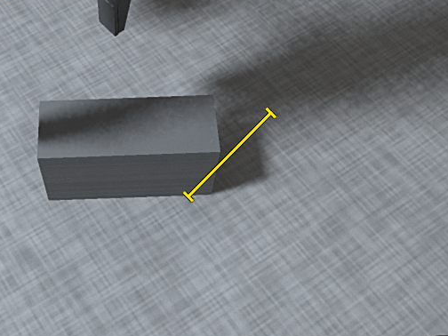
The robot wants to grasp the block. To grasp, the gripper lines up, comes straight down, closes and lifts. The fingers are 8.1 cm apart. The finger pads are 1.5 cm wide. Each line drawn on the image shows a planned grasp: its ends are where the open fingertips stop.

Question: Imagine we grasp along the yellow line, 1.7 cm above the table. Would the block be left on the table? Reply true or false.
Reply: true
